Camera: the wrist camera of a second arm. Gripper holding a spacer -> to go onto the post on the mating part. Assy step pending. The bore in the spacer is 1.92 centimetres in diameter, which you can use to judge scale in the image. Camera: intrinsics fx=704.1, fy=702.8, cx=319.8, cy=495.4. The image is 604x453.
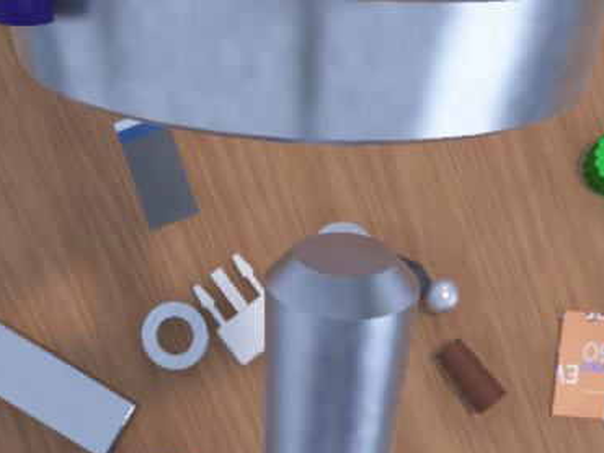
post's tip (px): (344, 253)
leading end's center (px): (307, 56)
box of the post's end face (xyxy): [293, 232, 396, 277]
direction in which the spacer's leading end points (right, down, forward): [-0.05, 0.72, 0.69]
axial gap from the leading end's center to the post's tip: 11 mm
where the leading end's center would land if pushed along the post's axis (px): (300, 234)
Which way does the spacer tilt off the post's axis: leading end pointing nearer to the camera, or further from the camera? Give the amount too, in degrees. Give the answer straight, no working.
0°
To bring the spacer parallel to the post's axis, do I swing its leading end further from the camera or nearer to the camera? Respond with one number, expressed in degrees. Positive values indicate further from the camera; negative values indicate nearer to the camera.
0
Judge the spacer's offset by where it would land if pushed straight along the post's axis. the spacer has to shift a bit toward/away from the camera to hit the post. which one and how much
toward, 3 mm
